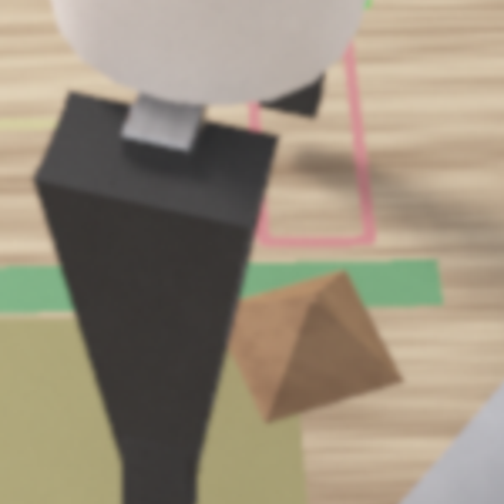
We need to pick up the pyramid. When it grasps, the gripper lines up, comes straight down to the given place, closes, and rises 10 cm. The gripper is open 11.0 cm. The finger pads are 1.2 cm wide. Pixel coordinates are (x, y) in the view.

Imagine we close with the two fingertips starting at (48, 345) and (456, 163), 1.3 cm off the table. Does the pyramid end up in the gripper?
No.
